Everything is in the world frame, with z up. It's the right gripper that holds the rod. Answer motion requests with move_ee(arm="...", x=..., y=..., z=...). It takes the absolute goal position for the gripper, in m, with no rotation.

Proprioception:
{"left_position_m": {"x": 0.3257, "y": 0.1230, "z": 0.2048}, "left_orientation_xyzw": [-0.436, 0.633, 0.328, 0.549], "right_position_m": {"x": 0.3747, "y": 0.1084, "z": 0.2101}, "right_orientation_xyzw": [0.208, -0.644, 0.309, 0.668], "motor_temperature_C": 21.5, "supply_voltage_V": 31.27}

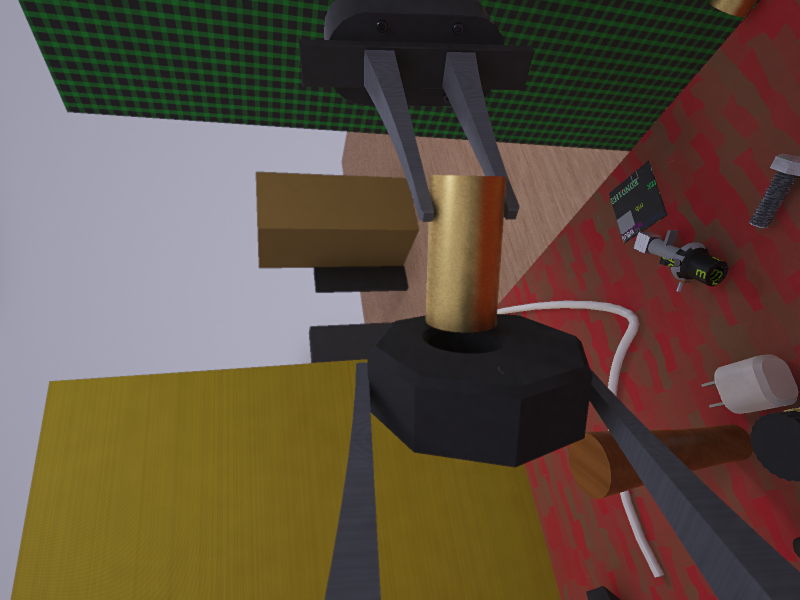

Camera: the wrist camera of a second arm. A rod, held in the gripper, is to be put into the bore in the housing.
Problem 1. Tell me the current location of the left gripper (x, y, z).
{"x": 0.3257, "y": 0.1230, "z": 0.2048}
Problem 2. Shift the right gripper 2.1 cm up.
move_ee(arm="right", x=0.3747, y=0.1084, z=0.2311)
